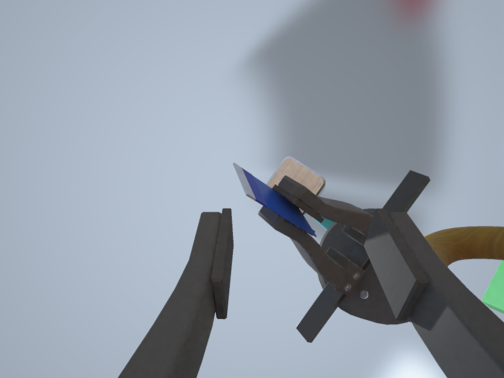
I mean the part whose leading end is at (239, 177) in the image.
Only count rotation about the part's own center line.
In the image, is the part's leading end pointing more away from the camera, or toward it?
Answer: Toward

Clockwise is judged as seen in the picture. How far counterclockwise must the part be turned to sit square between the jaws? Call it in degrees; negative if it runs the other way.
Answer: 17.2
